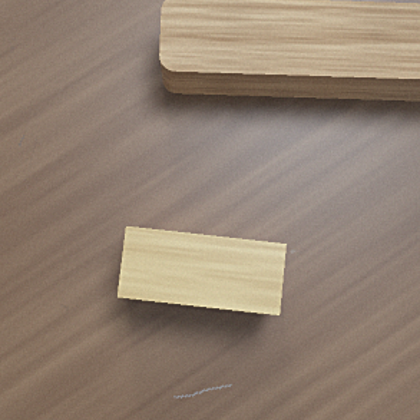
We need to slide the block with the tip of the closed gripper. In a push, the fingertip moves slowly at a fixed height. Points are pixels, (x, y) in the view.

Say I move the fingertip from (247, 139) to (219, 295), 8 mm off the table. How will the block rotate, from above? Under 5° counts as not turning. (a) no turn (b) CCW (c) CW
c
